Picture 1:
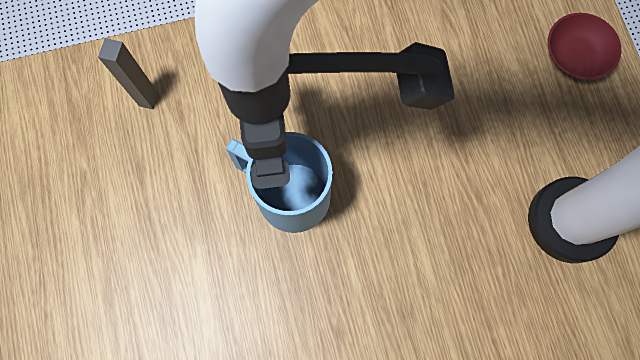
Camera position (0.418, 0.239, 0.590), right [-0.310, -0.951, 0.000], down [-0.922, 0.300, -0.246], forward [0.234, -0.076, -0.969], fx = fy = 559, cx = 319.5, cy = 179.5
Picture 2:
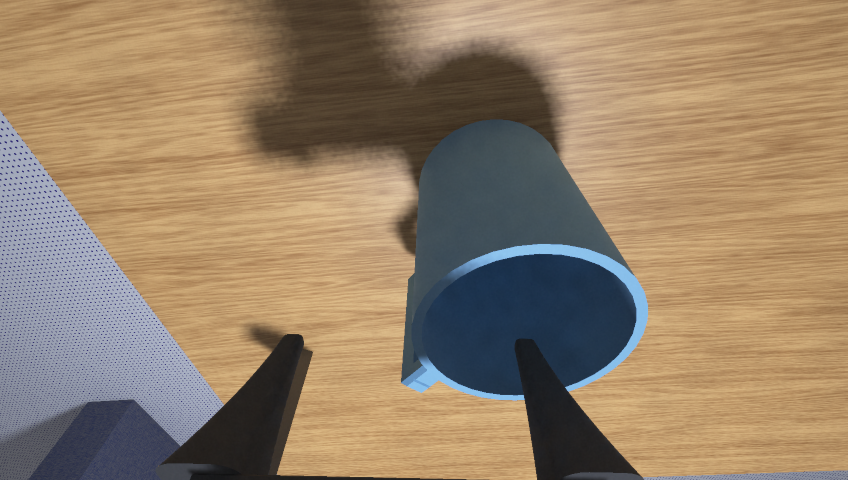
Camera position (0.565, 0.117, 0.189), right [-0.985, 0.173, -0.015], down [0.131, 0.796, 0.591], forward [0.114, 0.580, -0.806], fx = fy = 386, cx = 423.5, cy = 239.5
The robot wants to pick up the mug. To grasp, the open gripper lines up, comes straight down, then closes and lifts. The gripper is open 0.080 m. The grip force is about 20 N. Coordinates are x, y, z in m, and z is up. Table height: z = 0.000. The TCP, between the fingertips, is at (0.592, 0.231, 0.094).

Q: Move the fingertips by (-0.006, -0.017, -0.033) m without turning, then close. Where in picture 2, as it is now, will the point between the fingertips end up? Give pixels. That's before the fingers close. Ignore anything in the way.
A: (418, 251)

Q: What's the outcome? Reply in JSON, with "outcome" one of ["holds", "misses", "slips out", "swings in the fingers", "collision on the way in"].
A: {"outcome": "holds"}
